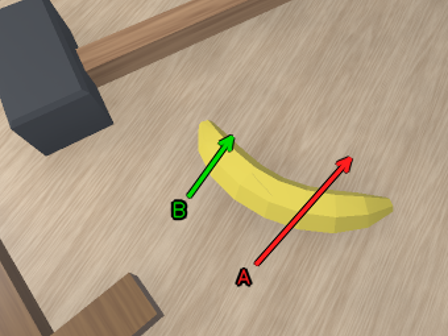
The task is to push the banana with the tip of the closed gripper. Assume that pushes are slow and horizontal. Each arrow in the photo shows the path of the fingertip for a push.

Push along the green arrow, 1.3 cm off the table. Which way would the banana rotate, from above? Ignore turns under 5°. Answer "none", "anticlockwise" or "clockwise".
clockwise
